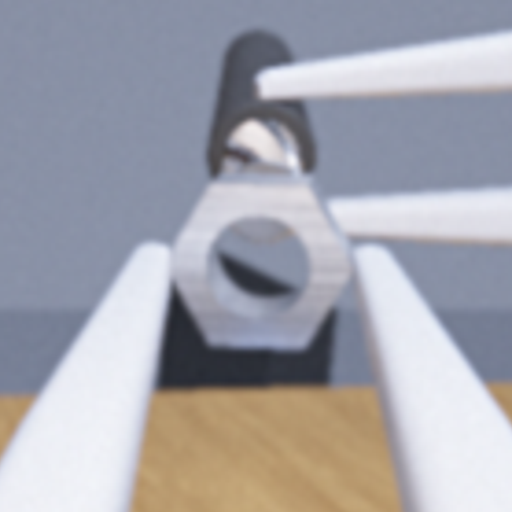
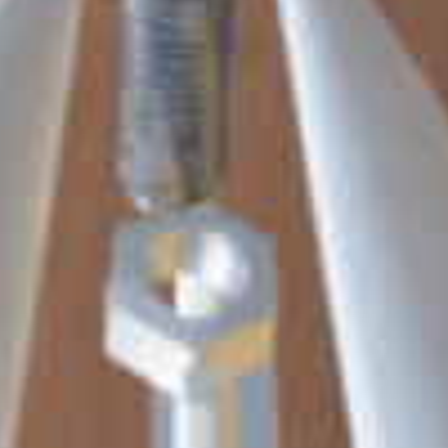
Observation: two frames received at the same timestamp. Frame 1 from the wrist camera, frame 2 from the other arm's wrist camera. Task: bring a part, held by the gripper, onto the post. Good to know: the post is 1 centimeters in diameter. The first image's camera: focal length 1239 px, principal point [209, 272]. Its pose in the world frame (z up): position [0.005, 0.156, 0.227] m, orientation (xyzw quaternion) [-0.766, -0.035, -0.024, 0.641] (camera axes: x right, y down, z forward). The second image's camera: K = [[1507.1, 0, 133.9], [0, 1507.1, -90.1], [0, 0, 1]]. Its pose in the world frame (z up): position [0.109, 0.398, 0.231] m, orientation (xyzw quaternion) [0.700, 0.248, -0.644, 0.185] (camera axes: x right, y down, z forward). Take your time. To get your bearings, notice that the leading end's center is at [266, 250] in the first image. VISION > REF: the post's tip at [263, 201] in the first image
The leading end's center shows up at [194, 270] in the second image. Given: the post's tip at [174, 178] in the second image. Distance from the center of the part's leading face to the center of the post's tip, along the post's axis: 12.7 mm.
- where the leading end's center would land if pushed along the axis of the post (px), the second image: [198, 180]

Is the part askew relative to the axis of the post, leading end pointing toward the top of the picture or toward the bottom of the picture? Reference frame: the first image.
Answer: down

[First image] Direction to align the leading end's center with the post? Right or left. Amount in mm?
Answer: 0 mm

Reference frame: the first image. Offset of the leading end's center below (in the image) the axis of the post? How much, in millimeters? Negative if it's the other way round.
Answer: 2

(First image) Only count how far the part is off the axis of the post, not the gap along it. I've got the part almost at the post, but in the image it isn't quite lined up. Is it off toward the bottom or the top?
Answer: bottom
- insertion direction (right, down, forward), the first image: [0.03, -0.28, 0.96]
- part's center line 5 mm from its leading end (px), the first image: [261, 259]
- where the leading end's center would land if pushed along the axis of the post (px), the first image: [264, 221]

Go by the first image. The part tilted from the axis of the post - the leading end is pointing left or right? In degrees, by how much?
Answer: 6° right

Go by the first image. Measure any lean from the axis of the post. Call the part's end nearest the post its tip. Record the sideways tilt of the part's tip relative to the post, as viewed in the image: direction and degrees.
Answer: Right, 6°
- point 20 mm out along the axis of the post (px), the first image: [265, 246]
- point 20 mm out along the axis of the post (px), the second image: [170, 316]
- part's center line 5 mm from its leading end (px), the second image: [190, 298]
